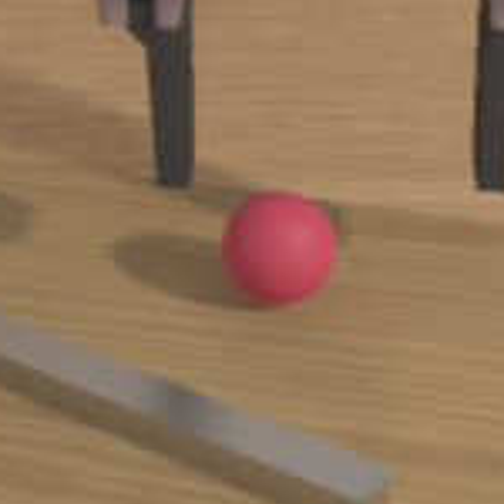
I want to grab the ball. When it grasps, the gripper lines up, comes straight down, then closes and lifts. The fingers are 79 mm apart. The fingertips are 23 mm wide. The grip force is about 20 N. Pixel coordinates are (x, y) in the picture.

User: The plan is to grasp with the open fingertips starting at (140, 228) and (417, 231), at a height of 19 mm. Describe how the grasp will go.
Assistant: It's held firmly, and lifts cleanly.
